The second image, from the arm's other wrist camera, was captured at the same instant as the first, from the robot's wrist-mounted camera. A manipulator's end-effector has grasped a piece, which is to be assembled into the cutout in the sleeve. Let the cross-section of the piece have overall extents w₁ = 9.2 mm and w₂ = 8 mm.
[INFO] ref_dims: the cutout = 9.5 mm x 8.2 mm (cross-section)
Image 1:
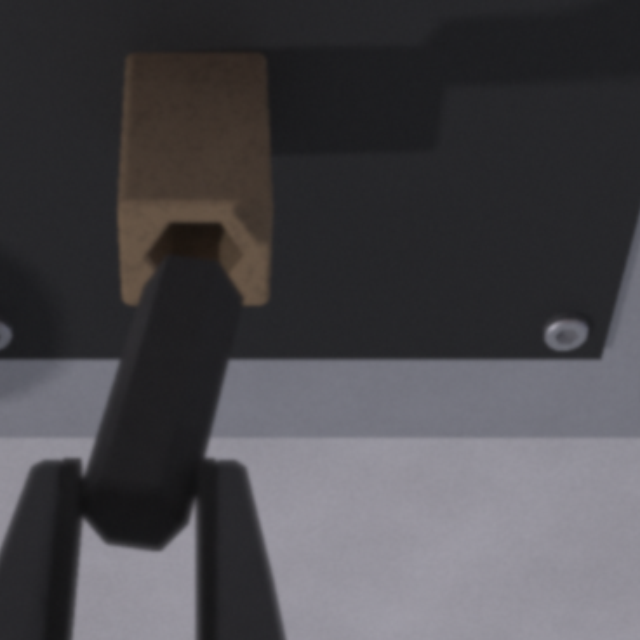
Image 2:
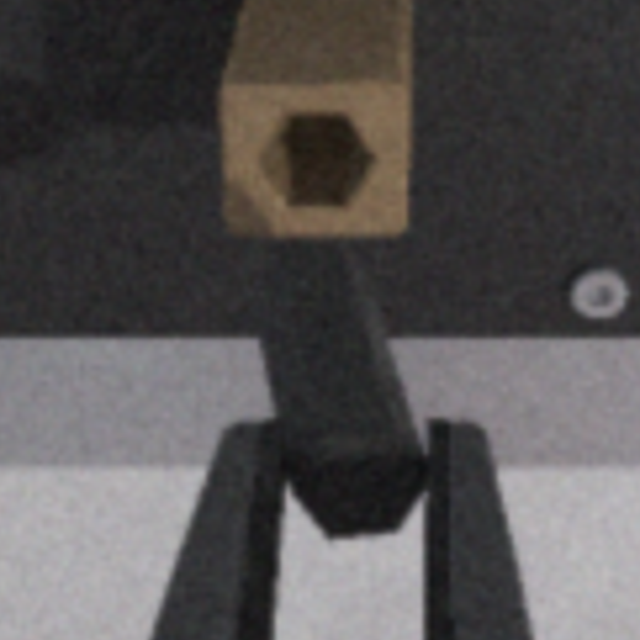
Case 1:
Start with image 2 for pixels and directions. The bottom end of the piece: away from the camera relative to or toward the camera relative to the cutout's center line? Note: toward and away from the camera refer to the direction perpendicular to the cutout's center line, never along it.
away

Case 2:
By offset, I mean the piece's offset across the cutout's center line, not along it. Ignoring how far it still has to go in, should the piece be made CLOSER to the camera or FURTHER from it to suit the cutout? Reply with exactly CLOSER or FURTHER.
CLOSER

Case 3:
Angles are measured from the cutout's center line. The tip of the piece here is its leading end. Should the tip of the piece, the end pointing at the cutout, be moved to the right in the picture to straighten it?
Yes

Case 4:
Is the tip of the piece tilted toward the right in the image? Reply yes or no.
no
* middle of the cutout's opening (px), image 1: [195, 257]
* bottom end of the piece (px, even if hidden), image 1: [194, 288]
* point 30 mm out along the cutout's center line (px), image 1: [194, 491]
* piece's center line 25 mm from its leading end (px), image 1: [137, 494]
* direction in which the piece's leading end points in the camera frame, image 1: [0.18, -0.73, 0.66]
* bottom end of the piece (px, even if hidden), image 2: [309, 285]
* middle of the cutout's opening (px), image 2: [314, 162]
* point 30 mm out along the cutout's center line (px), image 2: [289, 354]
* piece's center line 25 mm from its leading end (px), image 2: [357, 468]
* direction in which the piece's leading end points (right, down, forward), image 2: [-0.18, -0.53, 0.83]
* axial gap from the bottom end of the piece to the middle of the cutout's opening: 10.5 mm
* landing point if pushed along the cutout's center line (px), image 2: [316, 223]
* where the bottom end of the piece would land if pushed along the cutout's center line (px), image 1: [194, 213]

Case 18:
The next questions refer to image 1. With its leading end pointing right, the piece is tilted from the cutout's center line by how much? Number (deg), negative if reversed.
10.3
